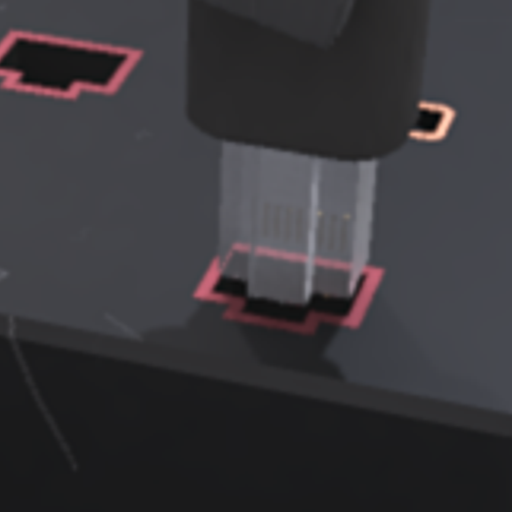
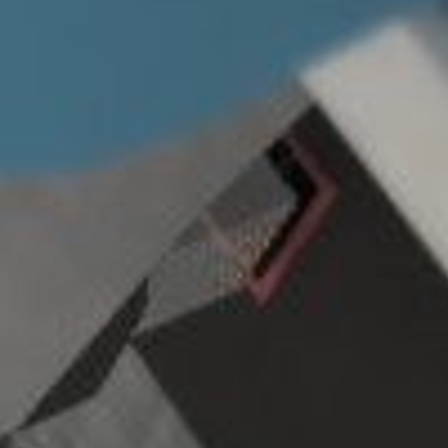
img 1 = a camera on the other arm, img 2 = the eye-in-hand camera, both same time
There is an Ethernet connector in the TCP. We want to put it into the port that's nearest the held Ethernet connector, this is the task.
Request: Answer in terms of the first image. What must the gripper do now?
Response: It's lined up and straight, so guide it straight in.
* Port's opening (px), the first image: (289, 283)
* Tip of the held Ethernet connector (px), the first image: (293, 268)
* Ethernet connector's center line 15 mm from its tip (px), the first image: (302, 116)
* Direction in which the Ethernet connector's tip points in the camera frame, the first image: [0.00, 0.79, 0.61]
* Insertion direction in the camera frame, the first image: [0.01, 0.80, 0.60]
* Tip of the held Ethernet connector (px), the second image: (244, 209)
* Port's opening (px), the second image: (261, 199)
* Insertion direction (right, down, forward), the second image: [0.83, -0.37, 0.42]
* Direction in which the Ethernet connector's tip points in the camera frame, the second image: [0.83, -0.37, 0.41]
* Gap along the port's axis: 1.5 mm
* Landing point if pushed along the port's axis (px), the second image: (261, 202)
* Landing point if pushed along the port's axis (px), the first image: (292, 283)
